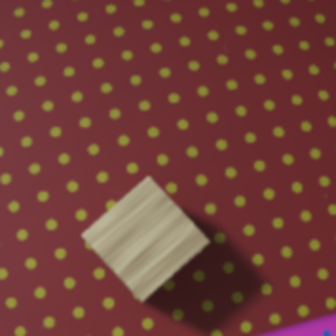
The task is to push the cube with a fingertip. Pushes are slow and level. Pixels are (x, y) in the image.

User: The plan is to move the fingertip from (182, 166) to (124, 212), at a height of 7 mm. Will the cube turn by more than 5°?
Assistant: Yes.

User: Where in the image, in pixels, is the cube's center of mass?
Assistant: (145, 243)
